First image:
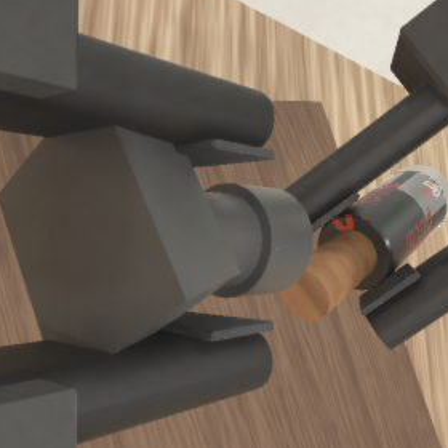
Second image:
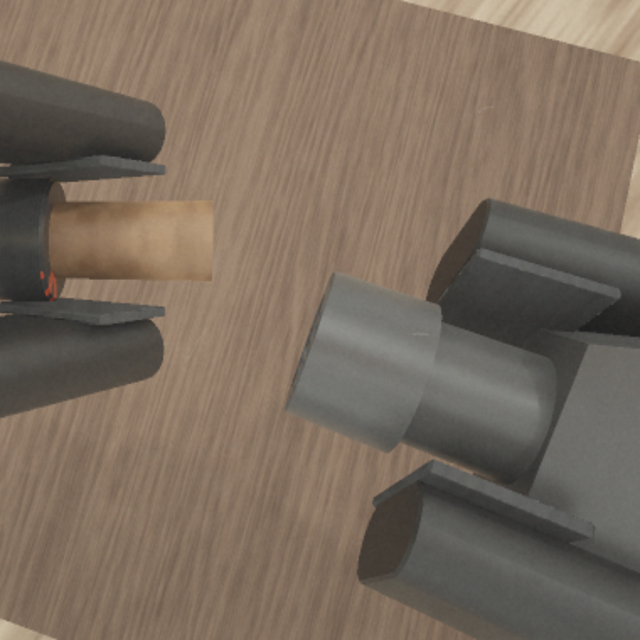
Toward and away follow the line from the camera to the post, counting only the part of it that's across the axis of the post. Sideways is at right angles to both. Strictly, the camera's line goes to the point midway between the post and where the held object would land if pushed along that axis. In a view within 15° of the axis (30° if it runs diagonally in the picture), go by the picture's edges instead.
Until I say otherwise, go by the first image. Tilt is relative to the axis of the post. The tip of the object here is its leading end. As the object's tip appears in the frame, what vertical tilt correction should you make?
Tip tilted up
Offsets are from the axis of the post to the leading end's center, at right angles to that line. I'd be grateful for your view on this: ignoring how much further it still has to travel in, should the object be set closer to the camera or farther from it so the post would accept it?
farther
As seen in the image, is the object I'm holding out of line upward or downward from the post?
upward
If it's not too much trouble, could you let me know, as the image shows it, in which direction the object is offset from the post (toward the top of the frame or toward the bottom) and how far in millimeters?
Toward the top of the frame, 13.1 mm
